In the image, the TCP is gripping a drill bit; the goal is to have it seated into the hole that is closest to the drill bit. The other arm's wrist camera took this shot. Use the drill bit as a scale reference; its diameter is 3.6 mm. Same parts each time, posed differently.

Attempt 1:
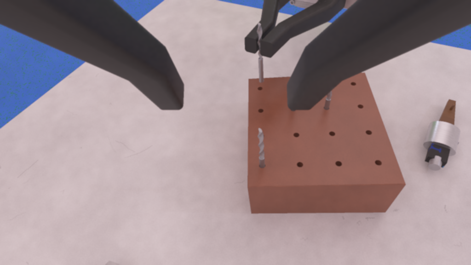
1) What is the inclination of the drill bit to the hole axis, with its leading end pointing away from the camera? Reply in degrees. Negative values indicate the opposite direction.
0

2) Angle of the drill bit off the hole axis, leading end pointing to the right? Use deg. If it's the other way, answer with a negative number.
0

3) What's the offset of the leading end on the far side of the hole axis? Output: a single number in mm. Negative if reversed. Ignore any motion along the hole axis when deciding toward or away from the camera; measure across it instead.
-2.9

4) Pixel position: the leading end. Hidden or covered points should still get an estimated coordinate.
x=261, y=81

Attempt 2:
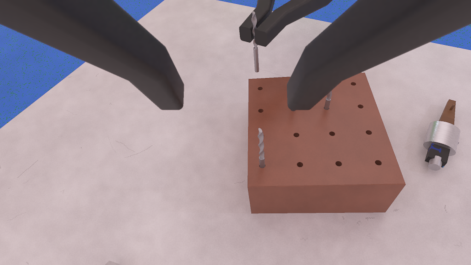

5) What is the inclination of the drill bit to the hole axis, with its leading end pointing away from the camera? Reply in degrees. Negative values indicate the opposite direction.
1

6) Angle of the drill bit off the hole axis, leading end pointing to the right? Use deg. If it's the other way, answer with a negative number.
0

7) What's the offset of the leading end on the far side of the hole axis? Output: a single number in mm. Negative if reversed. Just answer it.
2.8

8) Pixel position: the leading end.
x=257, y=71

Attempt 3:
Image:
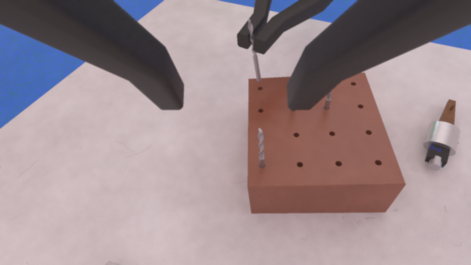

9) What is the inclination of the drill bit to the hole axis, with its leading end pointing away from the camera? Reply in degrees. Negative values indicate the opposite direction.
-7

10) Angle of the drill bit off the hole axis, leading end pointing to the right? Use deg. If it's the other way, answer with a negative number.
5

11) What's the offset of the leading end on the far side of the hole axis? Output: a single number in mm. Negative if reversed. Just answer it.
-0.9

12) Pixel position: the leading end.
x=259, y=80

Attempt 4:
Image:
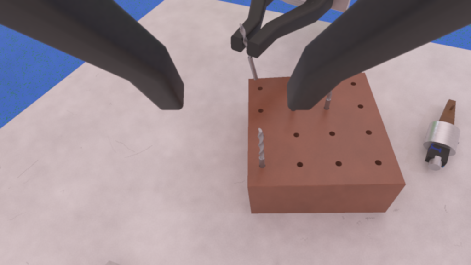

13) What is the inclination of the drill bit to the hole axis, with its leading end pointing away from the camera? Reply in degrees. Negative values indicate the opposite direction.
1

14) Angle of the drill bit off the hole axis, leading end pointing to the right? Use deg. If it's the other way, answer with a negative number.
9

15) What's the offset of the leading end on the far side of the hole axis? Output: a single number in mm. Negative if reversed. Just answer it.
1.7

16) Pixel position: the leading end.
x=256, y=78

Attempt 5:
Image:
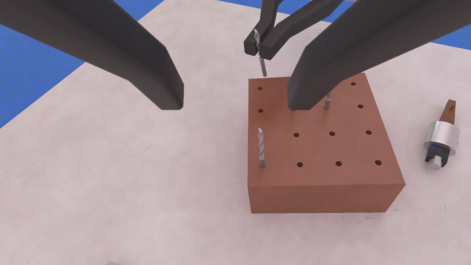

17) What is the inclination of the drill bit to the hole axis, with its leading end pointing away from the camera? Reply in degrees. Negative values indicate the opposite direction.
13

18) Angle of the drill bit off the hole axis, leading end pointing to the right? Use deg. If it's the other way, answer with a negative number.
6

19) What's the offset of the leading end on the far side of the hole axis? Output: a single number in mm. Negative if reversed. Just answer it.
6.5

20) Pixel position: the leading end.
x=265, y=75

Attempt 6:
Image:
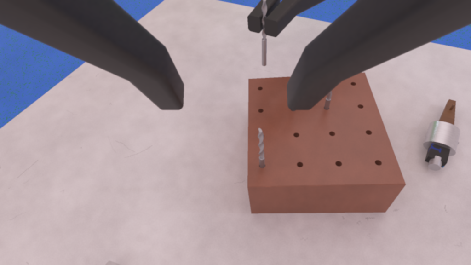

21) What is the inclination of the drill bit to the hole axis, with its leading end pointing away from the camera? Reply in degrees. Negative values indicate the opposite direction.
0

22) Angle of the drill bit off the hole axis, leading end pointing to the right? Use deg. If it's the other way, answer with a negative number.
-1

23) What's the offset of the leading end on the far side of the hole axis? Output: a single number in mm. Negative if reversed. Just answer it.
-2.2

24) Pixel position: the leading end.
x=264, y=64

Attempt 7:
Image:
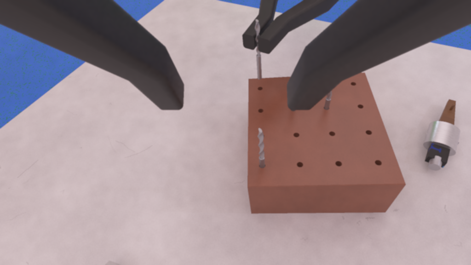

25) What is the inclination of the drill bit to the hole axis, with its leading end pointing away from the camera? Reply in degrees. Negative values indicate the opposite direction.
0

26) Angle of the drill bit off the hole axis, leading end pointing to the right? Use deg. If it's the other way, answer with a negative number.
0

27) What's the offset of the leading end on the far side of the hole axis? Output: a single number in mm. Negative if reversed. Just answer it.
0.0

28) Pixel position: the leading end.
x=259, y=78

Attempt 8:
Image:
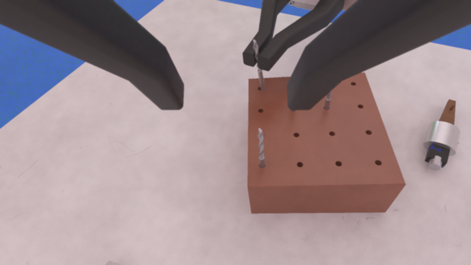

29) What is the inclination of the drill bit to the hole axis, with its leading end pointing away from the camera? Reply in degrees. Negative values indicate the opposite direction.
5

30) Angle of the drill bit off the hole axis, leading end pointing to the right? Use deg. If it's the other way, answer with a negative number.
5

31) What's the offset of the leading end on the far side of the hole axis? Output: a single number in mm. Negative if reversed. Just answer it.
-2.5

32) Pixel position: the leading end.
x=263, y=89
